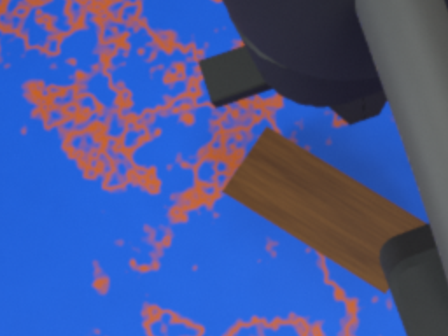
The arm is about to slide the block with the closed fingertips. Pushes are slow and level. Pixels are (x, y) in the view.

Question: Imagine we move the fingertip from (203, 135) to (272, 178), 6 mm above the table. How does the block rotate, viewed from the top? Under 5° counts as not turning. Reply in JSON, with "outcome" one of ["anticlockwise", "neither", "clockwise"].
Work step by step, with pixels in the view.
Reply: In the view, it goes mostly right.
The center of mass is at (326, 210).
The push's line passes through the center of mass.
Pushing right, through the center of mass, slides it with almost no turn.
Answer: {"outcome": "neither"}
